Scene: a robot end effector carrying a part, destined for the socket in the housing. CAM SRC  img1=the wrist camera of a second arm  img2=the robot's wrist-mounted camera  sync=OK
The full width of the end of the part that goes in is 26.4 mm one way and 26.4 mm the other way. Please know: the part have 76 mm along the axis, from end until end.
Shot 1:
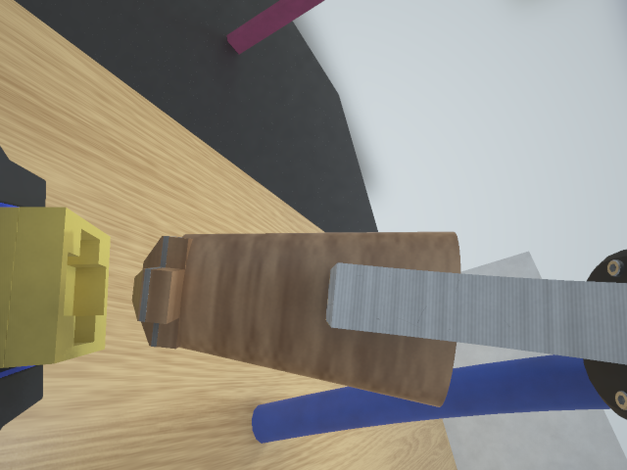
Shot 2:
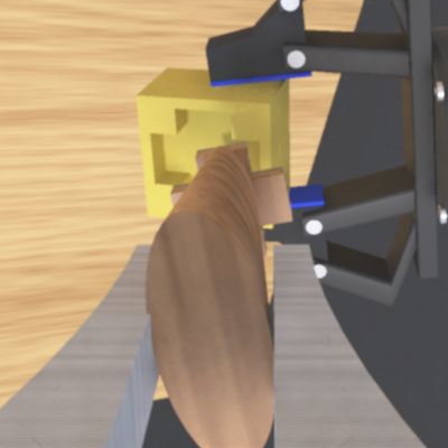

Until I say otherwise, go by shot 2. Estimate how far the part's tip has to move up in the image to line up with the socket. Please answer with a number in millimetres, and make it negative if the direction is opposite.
-1.4
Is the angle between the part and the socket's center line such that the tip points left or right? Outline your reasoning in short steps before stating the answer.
Tip at (233, 192)
50 mm back along its center line: (221, 275)
If it were straight, that would be at (162, 310)
The difference has a component of 58.6 px right
At about 5.2 px/mm, that's 58.6 / 5.2 = 11.3 mm
Its back end leans asin(11.3 / 50) = 13° that way, so its tip points left
Final answer: Left
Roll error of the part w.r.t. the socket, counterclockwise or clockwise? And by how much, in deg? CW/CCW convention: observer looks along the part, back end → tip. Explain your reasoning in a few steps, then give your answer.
Across its tip, its midline runs from (208, 196) to (259, 187)
Matched to the socket, that would run from (207, 192) to (259, 192)
So it's rolled about 10° counterclockwise
Final answer: Counterclockwise, 10°
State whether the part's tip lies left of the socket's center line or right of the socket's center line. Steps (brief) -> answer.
Tip at (233, 192), socket at (205, 163)
Gap along the axis ≈ 17.3 mm
Pushed straight in, it lands at (251, 163)
Its miss has a component of 46.2 px right
Scale that way ≈ 3.65 px/mm
Offset = 46.2 / 3.65 = 12.7 mm
Final answer: Right
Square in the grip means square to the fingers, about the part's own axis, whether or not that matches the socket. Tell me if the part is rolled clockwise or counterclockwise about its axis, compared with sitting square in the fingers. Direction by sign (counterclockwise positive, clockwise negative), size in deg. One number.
+10
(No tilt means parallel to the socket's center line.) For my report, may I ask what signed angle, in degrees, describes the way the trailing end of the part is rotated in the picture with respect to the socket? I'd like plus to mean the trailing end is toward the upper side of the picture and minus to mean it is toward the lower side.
+10°
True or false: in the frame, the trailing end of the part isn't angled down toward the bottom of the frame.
True
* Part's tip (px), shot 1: (145, 285)
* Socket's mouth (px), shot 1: (88, 287)
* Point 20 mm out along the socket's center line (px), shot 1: (164, 284)
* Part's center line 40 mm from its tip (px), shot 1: (301, 302)
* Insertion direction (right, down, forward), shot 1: [-0.97, 0.01, -0.23]
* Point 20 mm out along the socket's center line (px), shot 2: (181, 196)
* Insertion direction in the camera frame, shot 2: [0.23, -0.43, 0.87]
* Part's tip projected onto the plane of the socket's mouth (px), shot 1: (69, 288)
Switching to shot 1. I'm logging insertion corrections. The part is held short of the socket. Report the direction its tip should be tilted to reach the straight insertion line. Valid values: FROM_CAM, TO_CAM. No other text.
TO_CAM
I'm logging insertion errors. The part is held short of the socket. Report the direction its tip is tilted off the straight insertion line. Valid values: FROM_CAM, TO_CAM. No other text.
FROM_CAM
